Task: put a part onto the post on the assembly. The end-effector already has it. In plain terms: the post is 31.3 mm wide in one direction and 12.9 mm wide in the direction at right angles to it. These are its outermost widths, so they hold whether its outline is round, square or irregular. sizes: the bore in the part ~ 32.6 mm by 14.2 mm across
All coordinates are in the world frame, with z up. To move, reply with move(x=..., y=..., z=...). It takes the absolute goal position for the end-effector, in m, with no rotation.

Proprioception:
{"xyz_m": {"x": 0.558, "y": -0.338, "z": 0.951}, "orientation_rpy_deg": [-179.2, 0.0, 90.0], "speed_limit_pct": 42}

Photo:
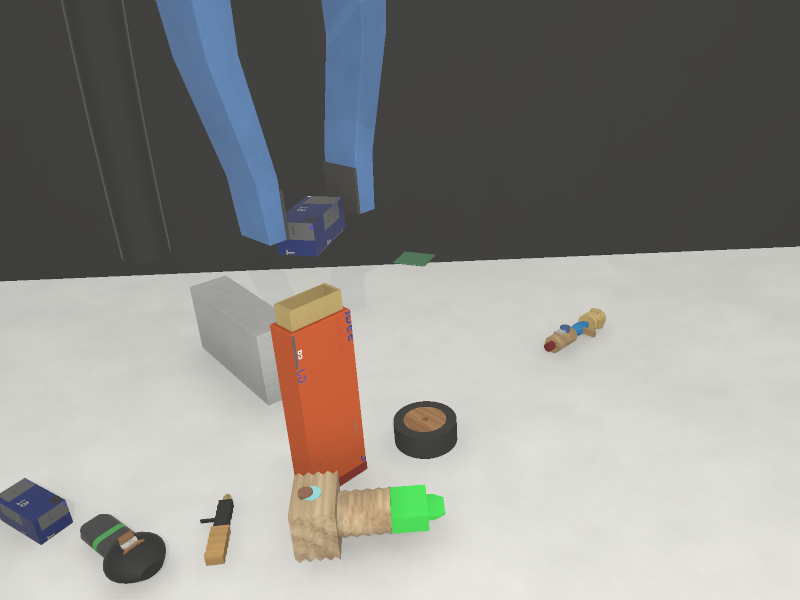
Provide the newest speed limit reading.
42%
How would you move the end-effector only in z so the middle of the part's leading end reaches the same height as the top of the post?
move(x=0.558, y=-0.338, z=0.922)
